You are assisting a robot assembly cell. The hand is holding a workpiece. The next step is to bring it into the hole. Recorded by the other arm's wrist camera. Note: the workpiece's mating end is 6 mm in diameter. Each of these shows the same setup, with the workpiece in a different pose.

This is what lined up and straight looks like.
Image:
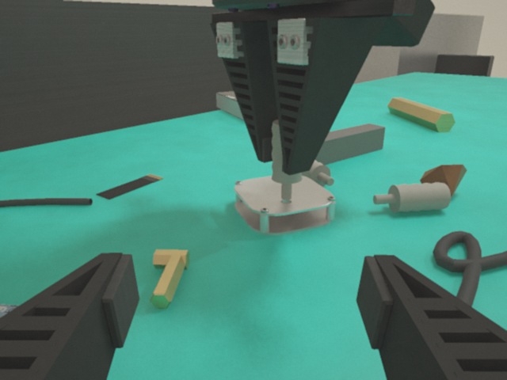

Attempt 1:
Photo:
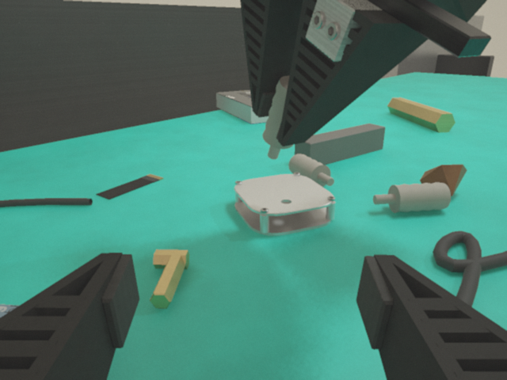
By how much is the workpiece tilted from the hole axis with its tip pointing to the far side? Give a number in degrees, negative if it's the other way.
20.8
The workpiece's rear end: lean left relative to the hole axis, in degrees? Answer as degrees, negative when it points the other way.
-14.5
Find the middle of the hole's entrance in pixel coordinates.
[286, 201]
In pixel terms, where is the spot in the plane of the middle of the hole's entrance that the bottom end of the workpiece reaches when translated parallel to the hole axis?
[272, 202]
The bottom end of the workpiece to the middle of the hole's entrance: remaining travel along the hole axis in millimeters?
28 mm

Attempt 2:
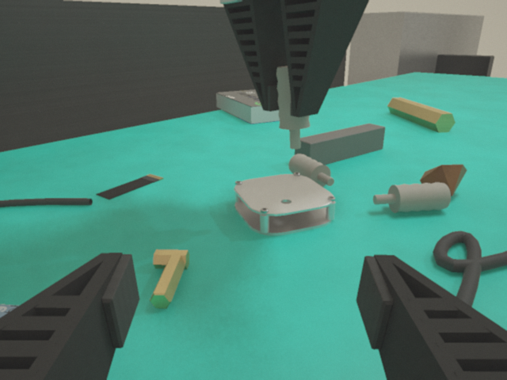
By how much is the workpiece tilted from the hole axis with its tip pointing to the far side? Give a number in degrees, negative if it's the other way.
-2.5
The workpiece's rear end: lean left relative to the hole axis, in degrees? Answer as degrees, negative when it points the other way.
3.6
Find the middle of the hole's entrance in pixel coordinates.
[286, 201]
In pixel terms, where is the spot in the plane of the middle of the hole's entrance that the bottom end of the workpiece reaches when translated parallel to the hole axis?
[293, 196]
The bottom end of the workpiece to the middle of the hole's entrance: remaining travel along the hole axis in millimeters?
30 mm

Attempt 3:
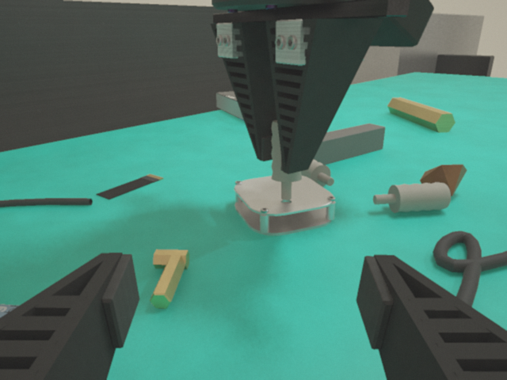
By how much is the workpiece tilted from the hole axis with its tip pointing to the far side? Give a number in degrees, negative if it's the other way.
-5.6
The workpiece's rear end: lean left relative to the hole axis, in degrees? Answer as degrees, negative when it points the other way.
0.4
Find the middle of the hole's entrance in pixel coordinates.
[286, 201]
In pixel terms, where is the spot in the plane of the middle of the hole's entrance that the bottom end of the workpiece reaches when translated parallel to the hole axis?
[286, 201]
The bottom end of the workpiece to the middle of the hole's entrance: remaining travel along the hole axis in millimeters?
2 mm

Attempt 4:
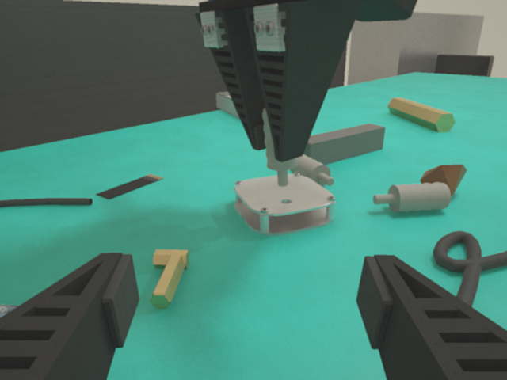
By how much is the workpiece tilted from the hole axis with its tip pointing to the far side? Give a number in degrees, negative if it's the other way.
2.9
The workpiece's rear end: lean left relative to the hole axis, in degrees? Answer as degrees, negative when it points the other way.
4.3
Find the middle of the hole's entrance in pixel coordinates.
[286, 201]
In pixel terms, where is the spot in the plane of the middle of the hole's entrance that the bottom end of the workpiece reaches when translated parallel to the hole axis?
[282, 199]
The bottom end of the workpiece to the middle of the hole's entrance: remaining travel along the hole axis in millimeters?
10 mm

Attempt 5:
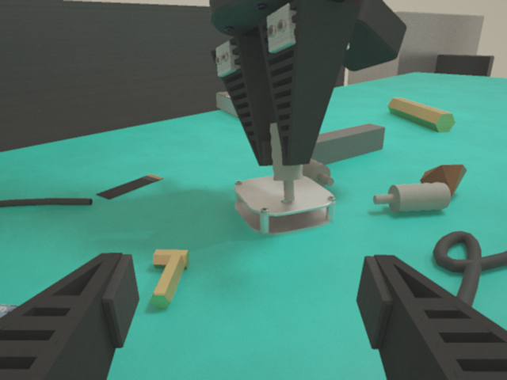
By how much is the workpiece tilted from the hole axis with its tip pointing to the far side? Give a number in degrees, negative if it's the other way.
-16.8
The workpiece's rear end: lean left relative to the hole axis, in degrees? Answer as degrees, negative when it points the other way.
4.8
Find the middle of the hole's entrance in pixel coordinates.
[286, 201]
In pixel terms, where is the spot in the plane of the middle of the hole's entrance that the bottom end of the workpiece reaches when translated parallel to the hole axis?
[289, 202]
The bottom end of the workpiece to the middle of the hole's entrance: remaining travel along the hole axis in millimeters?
1 mm

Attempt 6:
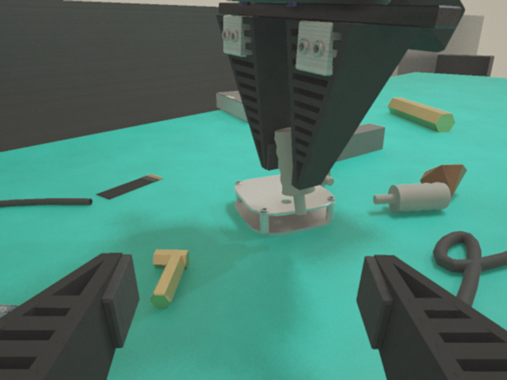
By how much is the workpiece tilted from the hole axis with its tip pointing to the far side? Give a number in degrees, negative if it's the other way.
-6.5
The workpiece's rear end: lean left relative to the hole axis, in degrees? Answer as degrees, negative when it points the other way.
8.3
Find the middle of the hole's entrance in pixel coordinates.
[286, 201]
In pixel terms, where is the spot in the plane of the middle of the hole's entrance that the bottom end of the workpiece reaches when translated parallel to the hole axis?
[300, 218]
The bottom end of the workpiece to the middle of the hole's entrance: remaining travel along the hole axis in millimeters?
3 mm

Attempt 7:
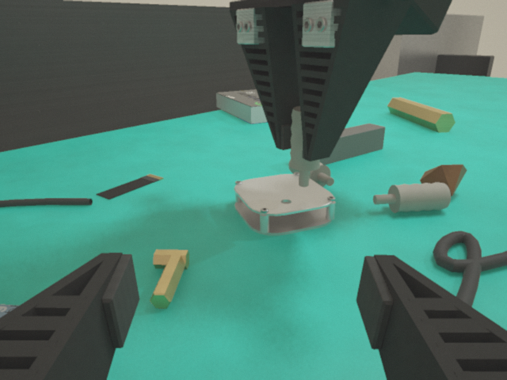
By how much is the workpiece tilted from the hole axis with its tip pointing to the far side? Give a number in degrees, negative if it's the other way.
2.1
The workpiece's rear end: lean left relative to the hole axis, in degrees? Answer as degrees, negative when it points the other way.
-1.0
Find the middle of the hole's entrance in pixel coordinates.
[286, 201]
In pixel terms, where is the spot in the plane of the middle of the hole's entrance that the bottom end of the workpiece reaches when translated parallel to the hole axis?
[303, 198]
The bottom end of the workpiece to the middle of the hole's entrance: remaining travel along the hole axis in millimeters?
9 mm
